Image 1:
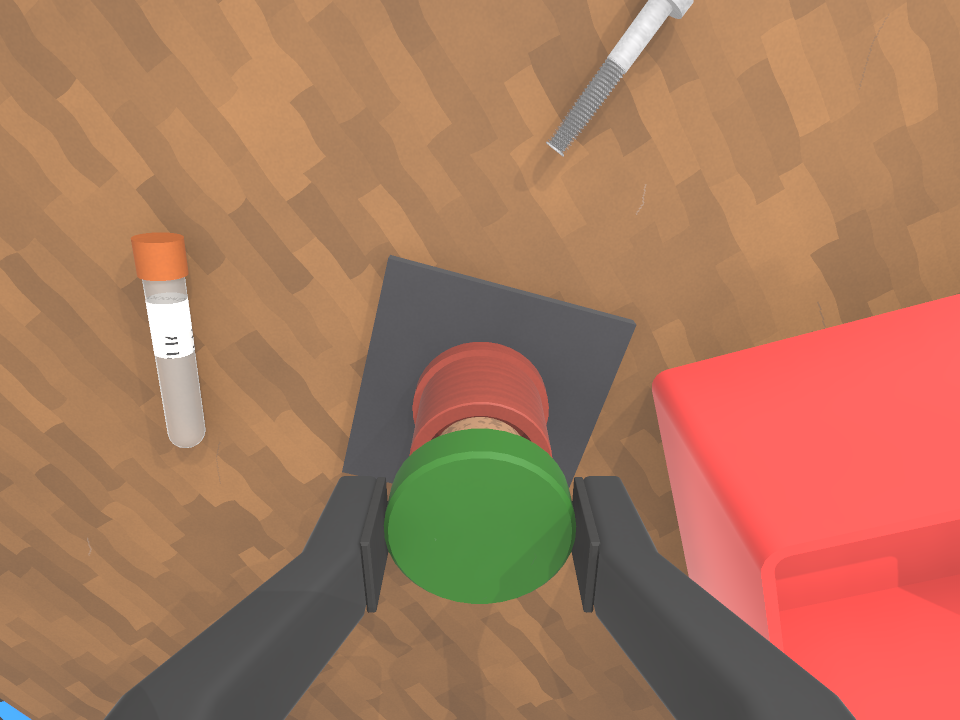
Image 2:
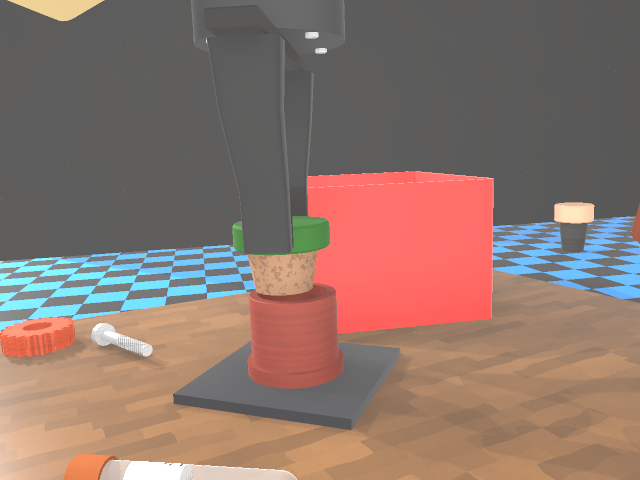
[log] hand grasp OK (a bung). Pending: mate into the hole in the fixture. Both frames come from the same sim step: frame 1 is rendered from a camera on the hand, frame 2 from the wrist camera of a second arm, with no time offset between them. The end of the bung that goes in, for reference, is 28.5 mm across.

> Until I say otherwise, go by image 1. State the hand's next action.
Shift the bung 3.4 mm further from the camera. Then guide it straight in.
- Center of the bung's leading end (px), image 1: x=479, y=458
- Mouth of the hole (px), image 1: x=480, y=466
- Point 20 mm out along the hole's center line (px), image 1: x=480, y=517
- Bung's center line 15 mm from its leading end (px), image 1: x=479, y=496
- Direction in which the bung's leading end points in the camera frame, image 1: [0.00, -0.41, 0.91]
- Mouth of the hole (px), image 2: x=292, y=292
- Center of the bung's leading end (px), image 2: x=284, y=288
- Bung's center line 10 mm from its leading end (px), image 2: x=283, y=264
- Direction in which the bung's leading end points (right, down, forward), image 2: [0.04, 0.99, 0.16]
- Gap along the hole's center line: 1.7 mm
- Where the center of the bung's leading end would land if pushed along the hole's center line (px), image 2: x=284, y=292
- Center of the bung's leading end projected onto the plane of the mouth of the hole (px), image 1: x=479, y=454
